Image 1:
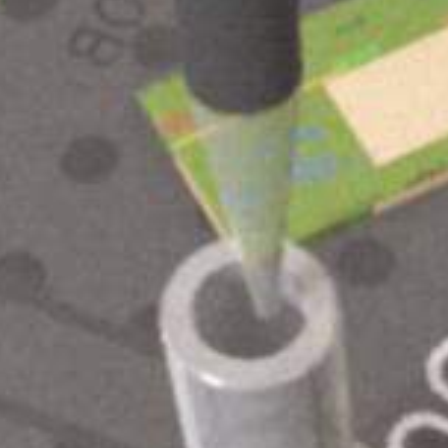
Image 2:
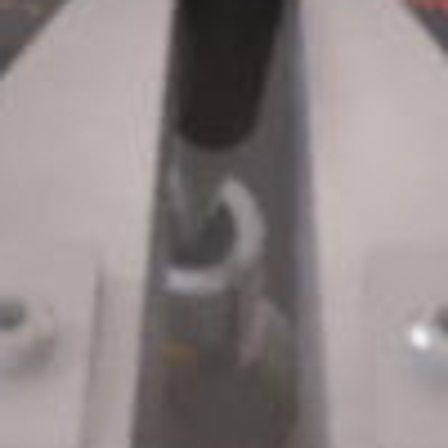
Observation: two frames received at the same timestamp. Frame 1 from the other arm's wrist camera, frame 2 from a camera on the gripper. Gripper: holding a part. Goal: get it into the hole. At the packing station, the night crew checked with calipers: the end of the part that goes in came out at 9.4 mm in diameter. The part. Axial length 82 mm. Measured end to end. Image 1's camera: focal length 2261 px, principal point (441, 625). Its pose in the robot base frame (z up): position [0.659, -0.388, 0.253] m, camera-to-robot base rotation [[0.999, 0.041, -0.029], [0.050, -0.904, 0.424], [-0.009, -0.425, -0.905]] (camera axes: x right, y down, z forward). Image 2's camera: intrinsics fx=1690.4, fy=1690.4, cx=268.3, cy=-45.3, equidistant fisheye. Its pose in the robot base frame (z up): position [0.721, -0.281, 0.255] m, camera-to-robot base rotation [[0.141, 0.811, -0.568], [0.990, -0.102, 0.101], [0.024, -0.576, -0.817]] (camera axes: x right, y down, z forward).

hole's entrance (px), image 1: (249, 308)
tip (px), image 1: (267, 311)
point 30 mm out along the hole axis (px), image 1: (218, 103)
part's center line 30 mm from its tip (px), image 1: (244, 79)
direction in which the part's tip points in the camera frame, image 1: [0.00, 0.50, 0.86]
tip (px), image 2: (190, 240)
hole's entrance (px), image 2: (192, 228)
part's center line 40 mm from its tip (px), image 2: (220, 61)
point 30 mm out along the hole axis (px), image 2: (188, 100)
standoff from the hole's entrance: 0.4 mm
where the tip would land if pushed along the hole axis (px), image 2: (190, 242)
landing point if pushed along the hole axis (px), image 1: (267, 314)
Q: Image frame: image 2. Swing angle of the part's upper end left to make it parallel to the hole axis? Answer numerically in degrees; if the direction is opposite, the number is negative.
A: 5
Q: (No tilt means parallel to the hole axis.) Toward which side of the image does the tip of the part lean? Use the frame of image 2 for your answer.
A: Left
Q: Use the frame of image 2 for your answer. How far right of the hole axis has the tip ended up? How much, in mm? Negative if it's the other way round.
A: -0.3
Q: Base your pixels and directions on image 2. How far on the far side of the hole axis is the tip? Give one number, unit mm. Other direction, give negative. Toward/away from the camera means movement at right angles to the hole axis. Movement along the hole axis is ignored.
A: -1.8
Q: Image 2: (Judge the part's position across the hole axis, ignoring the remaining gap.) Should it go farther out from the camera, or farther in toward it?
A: Farther out from the camera, 1.8 mm.
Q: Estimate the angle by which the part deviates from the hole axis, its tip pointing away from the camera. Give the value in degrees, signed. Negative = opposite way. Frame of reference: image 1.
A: -5
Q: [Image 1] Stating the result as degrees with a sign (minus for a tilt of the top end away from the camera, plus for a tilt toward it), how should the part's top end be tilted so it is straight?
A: +5°
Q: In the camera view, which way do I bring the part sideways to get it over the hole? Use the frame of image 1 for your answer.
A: To the left
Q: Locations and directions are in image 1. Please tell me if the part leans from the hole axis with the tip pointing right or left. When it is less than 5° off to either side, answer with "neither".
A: neither
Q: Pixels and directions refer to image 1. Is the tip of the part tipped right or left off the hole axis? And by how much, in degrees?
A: left, 2°
